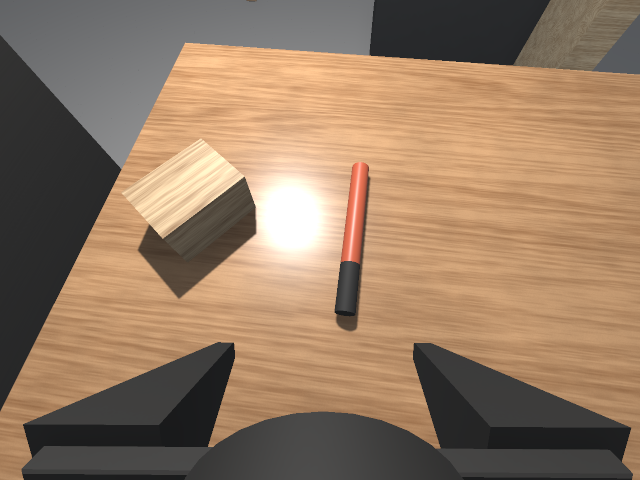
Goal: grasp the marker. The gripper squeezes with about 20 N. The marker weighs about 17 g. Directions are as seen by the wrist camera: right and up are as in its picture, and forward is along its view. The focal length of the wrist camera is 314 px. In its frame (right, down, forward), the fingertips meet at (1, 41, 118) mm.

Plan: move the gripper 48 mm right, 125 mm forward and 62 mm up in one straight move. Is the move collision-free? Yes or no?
Yes

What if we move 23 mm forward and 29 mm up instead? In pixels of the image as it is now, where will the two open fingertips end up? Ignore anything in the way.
(248, 267) and (398, 267)

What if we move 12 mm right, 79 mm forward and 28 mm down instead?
(287, 349) and (394, 350)
